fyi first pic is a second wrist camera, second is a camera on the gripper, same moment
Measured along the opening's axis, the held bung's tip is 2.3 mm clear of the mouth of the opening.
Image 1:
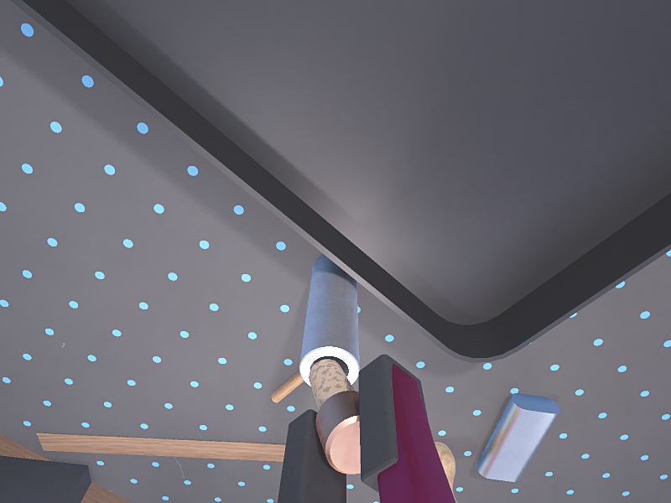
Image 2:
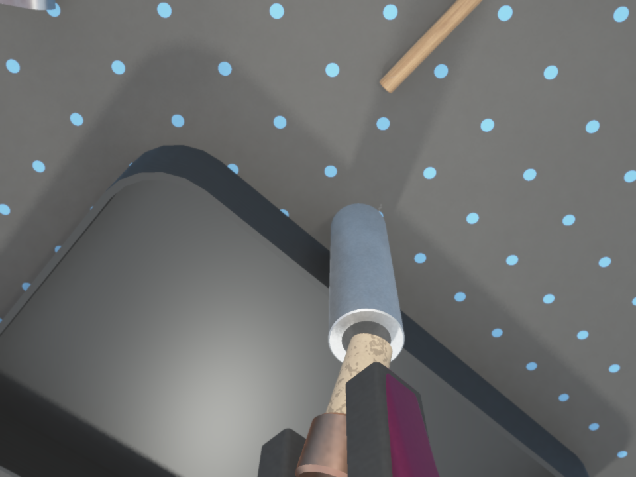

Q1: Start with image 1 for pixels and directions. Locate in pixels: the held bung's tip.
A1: [325, 375]
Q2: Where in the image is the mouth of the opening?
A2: [329, 370]
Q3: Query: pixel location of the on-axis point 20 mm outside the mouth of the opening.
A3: [327, 418]
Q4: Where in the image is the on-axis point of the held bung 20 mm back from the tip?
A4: [340, 408]
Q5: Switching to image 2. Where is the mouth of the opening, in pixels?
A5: [366, 340]
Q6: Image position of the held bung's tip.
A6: [371, 347]
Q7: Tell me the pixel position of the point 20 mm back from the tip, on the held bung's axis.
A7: [351, 415]
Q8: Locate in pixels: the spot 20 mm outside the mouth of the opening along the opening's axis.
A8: [370, 395]
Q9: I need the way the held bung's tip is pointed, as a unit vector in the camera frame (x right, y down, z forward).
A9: [0.30, -0.67, 0.68]
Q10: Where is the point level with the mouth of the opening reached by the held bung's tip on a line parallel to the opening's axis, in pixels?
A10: [370, 341]
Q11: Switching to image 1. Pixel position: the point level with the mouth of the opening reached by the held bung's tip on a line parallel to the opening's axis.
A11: [325, 370]
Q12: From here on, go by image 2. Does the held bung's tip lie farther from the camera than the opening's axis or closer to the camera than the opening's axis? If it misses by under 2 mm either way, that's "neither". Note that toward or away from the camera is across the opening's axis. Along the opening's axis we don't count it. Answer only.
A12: neither
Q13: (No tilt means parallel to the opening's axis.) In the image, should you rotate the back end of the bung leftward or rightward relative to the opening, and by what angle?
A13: Rightward, 17°
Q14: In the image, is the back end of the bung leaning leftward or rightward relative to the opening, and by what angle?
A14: Leftward, 17°
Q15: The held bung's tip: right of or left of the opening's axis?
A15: right
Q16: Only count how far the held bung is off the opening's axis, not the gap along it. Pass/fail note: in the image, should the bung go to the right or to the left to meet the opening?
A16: To the left
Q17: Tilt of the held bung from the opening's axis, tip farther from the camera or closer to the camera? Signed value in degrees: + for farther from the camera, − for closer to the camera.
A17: -14
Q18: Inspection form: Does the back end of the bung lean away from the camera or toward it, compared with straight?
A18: The back end leans 14° away from the camera.
